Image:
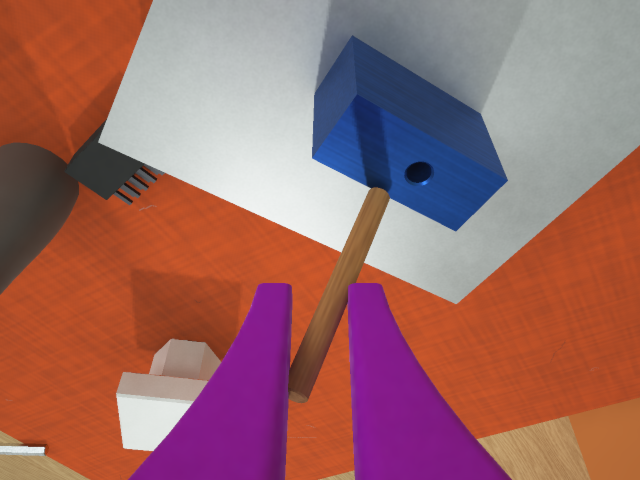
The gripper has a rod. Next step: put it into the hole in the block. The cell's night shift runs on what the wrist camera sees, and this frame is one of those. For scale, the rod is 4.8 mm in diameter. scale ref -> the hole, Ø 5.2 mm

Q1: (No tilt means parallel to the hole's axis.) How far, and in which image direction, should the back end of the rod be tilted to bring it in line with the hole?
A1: 22° to the right
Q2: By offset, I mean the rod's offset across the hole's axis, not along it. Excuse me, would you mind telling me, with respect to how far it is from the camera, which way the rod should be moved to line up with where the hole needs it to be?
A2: Nearer the camera
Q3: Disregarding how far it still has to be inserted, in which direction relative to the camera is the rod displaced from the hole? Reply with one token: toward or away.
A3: away
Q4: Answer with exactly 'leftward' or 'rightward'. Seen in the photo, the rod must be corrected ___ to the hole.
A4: rightward
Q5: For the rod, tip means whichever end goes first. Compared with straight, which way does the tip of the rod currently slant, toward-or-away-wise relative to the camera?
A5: Toward the camera
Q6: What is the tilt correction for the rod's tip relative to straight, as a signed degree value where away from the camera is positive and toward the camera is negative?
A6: +6°
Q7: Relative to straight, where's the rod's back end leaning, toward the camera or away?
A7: It's leaning away from the camera.
